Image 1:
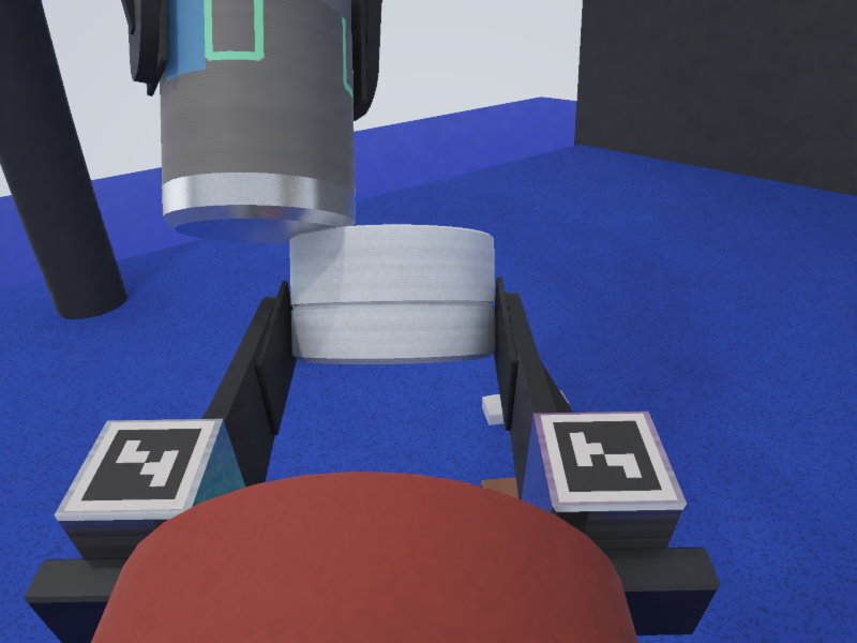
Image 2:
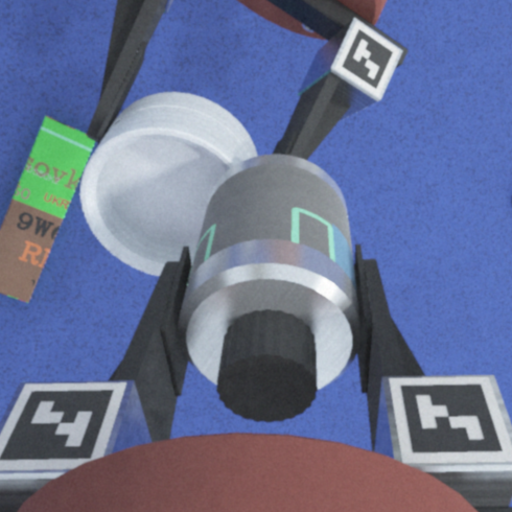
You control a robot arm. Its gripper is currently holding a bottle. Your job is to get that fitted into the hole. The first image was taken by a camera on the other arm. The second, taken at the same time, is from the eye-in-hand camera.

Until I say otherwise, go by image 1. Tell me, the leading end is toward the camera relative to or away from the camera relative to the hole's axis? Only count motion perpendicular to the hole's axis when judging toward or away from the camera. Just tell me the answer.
Toward

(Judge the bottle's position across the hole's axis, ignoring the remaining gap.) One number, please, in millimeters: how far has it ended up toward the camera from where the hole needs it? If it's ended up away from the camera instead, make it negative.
+9.7 mm

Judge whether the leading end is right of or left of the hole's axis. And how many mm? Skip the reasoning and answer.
Left, 26.9 mm
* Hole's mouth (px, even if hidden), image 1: (392, 240)
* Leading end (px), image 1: (263, 232)
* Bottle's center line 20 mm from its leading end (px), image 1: (261, 131)
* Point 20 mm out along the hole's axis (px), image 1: (391, 150)
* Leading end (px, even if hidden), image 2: (277, 215)
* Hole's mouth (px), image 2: (168, 210)
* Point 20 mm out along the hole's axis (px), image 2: (153, 254)
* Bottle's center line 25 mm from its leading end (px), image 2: (274, 271)
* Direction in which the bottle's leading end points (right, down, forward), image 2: [-0.02, -0.62, 0.78]
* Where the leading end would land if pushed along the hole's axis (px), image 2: (277, 215)
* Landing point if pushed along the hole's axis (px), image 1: (263, 233)
